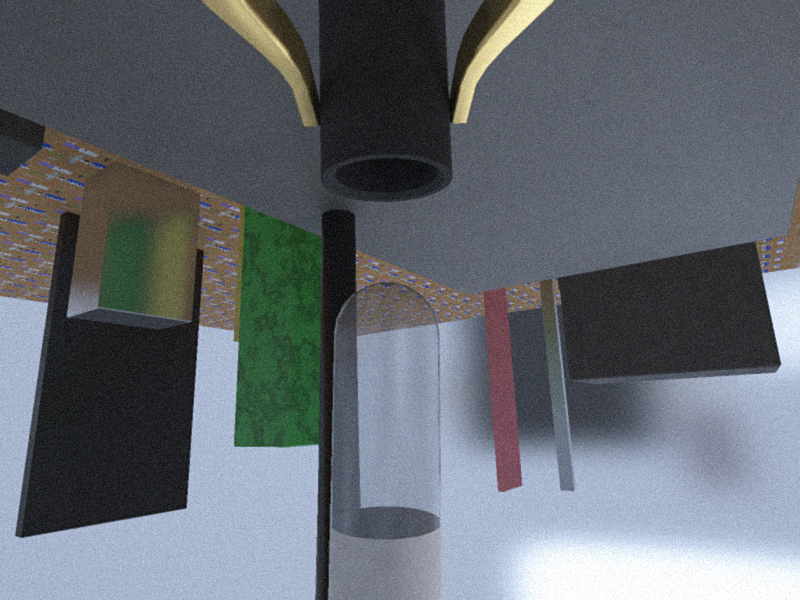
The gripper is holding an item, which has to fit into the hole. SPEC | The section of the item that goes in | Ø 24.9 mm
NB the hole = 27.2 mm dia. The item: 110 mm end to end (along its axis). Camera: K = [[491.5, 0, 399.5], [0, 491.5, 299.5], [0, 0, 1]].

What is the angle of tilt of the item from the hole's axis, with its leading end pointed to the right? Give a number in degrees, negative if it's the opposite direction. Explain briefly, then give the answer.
Leading end at x=387, y=283
50 mm back along its center line: x=386, y=500
If it were straight, that would be at x=393, y=498
The difference has a component of 7.1 px to the left
At about 4.38 px/mm, that's 7.1 / 4.38 = 1.6 mm
Its rear end leans asin(1.6 / 50) = 2° that way, so its leading end points to the right
Answer: 2

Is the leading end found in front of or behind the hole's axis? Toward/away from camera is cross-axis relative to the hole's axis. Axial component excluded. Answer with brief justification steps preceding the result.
Leading end at x=387, y=283, hole at x=386, y=181
Gap along the axis ≈ 28.4 mm
Pushed straight in, it lands at x=384, y=170
Its miss has a component of 10.6 px toward the viewer
Scale that way ≈ 1.44 px/mm
Offset = 10.6 / 1.44 = 7.4 mm
Answer: in front

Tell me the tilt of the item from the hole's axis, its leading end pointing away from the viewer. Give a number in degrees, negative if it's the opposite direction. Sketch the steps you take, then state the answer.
If it were straight, the item would be seen about 81° from end-on
It's seen about 80° from end-on
Its rear end leans 81 - 80 = 1° toward the viewer, so its leading end points away from the viewer
Answer: 1

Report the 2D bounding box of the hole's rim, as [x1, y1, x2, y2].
[334, 160, 438, 198]

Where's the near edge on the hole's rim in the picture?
x=386, y=160

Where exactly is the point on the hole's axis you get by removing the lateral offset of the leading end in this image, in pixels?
x=389, y=287
